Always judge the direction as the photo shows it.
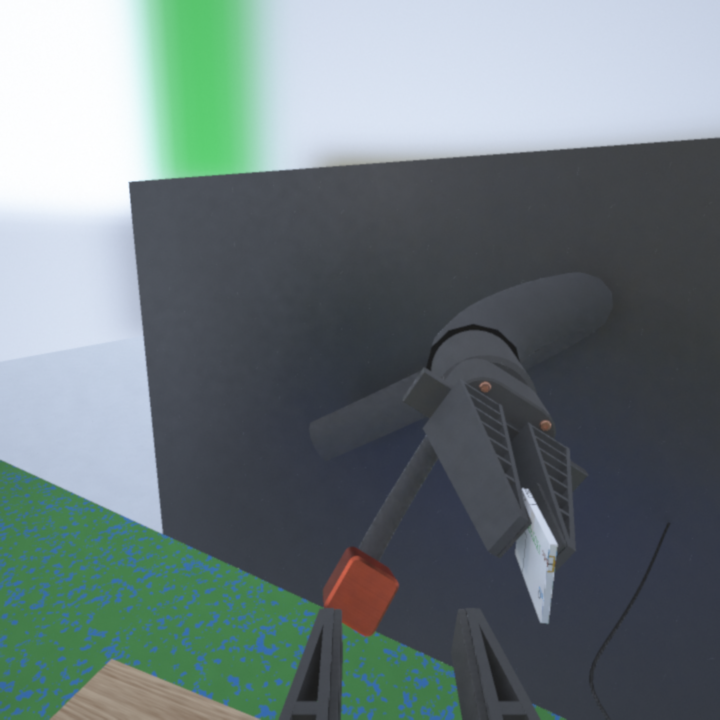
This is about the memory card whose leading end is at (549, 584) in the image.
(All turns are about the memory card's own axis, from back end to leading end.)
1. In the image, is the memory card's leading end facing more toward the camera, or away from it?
toward
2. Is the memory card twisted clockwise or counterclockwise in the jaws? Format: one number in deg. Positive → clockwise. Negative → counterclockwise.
-30.8
